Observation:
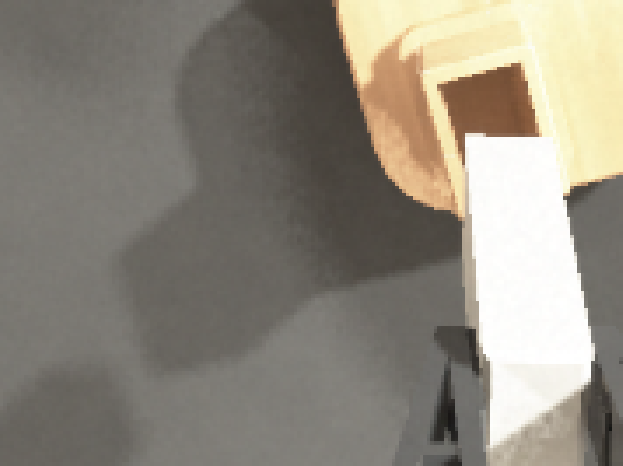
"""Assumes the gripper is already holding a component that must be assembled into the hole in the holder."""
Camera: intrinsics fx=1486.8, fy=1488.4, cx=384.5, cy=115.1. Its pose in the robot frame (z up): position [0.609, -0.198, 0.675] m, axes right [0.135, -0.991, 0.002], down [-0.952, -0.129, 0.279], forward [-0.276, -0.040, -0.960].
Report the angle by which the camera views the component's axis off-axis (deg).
30
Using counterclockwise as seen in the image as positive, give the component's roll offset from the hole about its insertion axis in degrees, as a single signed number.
-16
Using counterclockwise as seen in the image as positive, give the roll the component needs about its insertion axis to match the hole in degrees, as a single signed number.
16
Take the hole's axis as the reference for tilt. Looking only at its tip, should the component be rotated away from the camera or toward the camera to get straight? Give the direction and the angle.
Away from the camera, 11°
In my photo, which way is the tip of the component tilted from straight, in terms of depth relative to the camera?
Toward the camera
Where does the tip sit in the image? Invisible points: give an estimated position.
[505, 191]
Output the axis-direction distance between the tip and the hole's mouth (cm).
0.9
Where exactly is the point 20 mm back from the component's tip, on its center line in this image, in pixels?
[518, 296]
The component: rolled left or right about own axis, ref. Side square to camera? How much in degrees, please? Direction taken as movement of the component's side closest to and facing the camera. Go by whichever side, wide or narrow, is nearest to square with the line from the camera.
8° right
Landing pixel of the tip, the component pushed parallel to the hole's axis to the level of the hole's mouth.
[499, 164]
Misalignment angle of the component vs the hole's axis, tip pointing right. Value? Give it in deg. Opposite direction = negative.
3
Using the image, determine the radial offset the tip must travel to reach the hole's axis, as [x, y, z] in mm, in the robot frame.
[3.4, 0.9, 0.0]
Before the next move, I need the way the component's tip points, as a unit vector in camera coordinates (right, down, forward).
[0.01, -0.46, 0.89]
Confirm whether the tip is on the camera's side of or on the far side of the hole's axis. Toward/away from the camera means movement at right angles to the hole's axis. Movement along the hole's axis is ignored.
Far side
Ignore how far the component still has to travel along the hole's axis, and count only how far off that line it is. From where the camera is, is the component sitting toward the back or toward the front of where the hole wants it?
back
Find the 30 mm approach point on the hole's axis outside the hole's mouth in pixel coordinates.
[519, 228]
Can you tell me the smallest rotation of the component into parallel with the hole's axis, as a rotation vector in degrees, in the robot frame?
[-1, 11, 0]
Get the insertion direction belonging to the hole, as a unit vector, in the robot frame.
[0.00, 0.00, -1.00]
